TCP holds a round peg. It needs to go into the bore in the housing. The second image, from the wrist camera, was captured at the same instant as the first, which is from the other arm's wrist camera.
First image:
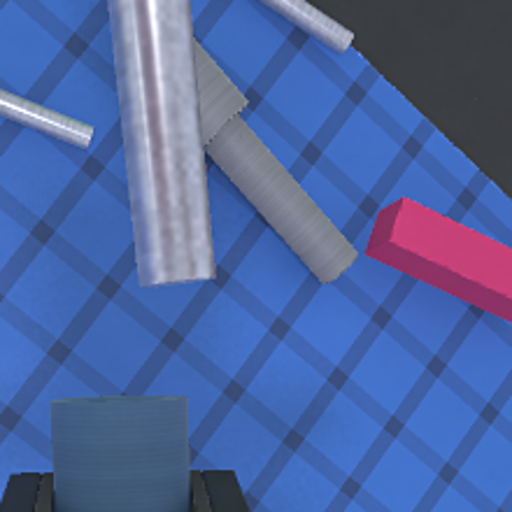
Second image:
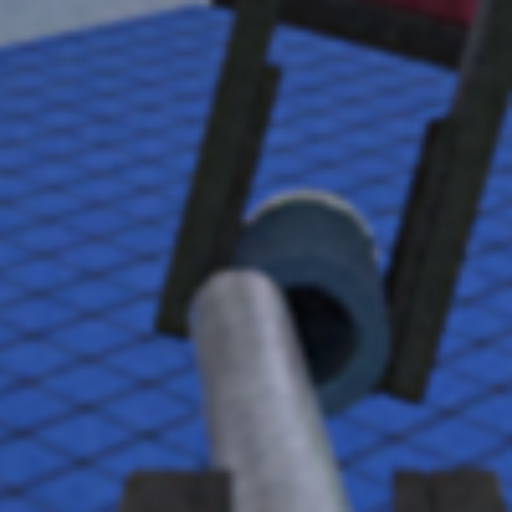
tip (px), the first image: [177, 282]
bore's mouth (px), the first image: [119, 399]
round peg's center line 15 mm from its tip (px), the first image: [162, 133]
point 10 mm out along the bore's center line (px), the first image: [116, 308]
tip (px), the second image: [238, 318]
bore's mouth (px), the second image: [303, 340]
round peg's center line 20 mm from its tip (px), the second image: [254, 384]
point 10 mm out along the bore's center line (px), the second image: [303, 369]
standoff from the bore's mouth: 12.3 mm
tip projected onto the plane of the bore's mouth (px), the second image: [243, 285]
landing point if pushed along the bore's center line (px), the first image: [179, 399]
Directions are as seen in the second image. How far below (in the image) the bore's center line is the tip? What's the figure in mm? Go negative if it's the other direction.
-5.1
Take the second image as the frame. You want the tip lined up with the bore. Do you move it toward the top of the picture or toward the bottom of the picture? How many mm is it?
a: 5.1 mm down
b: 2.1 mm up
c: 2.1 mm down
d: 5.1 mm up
a
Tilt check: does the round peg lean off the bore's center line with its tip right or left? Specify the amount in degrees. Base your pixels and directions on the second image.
5° left
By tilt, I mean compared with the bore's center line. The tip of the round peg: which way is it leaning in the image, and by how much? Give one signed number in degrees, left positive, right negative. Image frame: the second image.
5°
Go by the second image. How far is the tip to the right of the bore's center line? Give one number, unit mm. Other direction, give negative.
-5.4
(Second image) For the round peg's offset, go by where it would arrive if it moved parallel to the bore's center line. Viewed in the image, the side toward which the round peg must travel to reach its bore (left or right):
Right
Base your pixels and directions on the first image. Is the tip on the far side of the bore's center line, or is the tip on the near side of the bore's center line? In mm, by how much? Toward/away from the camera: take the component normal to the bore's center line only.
3.3 mm to the near side
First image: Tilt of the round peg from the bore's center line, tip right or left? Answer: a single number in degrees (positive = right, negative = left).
5
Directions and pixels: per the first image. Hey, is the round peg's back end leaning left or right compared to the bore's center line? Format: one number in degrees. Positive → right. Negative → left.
-5
